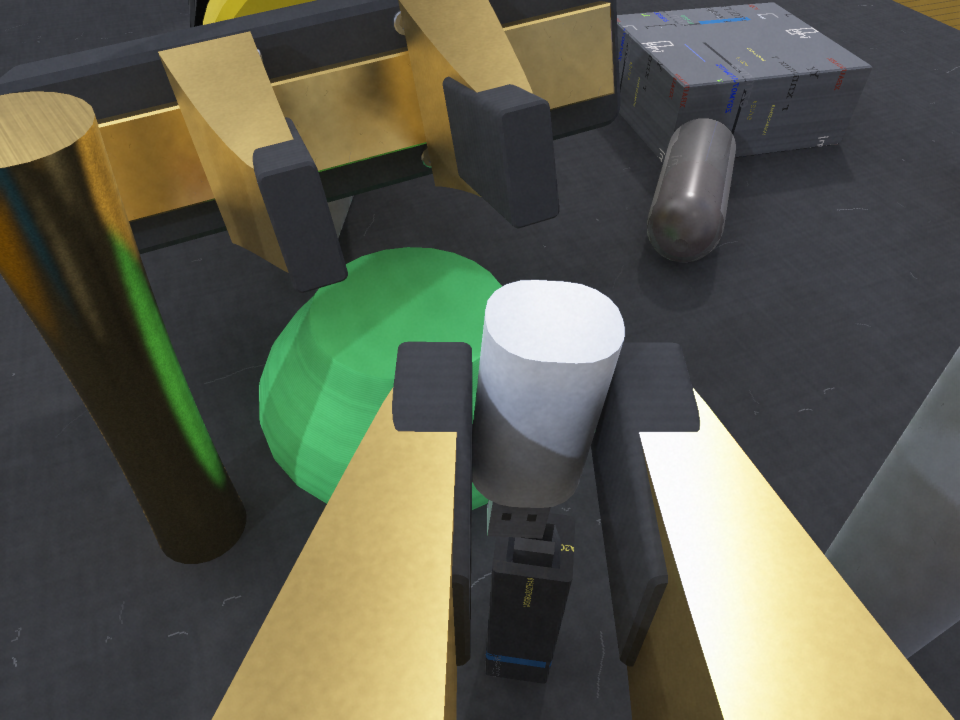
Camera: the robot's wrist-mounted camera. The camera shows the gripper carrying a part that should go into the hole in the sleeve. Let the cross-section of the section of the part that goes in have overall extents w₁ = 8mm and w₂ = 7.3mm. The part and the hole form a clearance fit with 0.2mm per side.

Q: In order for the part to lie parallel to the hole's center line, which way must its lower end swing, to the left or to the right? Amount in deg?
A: right, 3.1 deg

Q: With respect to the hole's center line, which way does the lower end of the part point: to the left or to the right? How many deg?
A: left, 3.1 deg

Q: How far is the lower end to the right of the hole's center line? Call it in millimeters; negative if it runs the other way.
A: -3.7

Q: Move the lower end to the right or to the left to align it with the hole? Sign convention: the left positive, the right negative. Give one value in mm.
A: -3.7

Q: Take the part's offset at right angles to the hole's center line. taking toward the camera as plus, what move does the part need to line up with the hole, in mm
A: -1.6 mm

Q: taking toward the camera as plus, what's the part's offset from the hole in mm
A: +1.6 mm

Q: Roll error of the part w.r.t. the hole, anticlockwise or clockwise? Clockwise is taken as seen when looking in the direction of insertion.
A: anticlockwise

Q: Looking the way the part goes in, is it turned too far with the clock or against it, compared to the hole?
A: Against it
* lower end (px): (513, 516)
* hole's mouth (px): (534, 543)
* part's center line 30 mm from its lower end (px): (542, 380)
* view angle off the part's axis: 32.1 deg
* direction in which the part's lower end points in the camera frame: [-0.08, 0.69, 0.72]

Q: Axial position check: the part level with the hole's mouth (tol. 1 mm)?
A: no
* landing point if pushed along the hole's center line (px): (510, 548)
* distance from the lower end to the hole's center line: 4.0 mm
